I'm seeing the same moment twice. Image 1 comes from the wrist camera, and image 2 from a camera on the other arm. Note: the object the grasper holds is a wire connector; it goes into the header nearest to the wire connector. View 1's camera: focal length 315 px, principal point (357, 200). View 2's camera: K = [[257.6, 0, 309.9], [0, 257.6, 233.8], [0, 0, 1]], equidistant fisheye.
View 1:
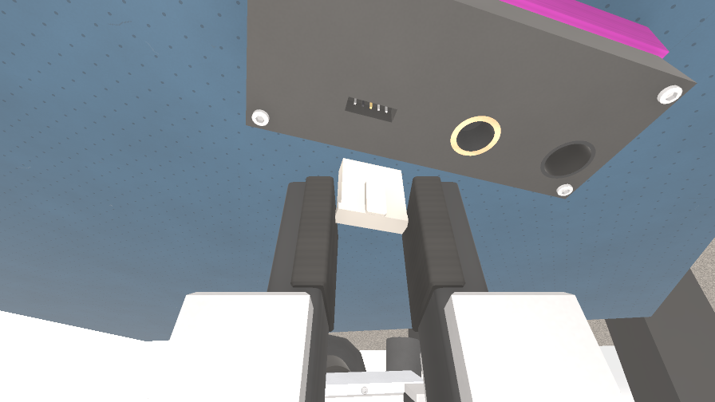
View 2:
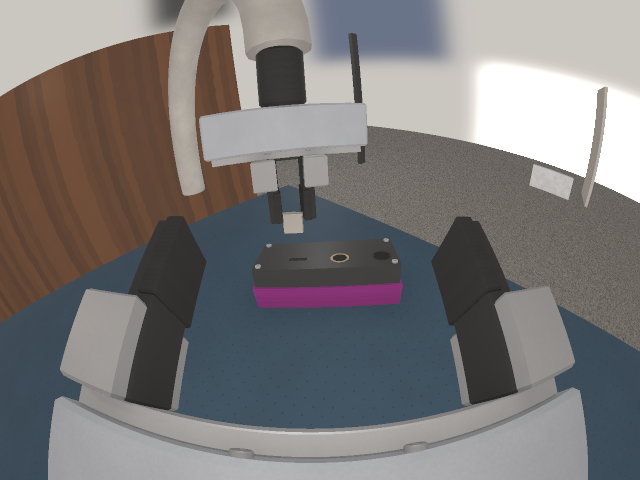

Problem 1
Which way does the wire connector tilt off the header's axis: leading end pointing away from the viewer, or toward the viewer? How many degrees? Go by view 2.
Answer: 1° away

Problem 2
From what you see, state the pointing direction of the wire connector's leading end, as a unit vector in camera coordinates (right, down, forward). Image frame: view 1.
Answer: [0.00, -0.76, 0.65]

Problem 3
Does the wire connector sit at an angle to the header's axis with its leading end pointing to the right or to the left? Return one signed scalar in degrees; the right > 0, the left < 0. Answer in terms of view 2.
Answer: -1

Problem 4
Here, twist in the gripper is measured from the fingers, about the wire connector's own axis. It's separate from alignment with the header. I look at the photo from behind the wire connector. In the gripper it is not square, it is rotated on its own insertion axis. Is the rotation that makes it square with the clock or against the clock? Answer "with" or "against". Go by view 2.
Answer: against

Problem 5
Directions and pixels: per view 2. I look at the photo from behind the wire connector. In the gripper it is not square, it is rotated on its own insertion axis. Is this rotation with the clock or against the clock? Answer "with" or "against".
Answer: with

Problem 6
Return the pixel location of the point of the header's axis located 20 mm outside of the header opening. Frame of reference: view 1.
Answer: (371, 144)

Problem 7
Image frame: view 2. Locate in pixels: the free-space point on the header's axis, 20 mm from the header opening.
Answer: (295, 241)

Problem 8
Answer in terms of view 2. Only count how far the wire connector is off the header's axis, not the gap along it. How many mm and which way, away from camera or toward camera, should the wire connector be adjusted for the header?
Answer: 1.7 mm away from the camera.

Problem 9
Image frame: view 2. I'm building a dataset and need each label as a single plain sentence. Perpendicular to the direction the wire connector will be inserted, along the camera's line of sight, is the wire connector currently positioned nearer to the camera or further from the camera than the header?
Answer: It is positioned nearer to the camera.

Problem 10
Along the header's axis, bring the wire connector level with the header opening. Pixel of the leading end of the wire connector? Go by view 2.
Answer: (297, 260)

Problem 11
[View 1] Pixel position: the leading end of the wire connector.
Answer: (369, 170)

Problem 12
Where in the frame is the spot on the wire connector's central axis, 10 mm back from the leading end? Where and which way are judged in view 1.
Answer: (370, 194)

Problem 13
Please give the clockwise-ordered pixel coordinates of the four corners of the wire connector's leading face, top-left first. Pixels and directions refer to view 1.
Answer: (343, 157), (401, 169), (394, 182), (338, 170)

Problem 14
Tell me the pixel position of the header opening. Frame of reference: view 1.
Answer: (370, 110)

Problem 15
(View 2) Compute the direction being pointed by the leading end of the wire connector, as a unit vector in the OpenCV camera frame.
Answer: [0.06, 0.91, 0.41]

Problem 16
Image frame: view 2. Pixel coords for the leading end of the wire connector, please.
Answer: (294, 232)

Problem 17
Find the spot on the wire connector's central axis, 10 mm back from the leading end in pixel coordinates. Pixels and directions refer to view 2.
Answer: (293, 222)

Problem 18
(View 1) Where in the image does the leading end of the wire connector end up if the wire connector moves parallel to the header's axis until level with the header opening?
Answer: (369, 114)

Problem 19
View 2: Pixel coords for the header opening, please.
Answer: (297, 259)
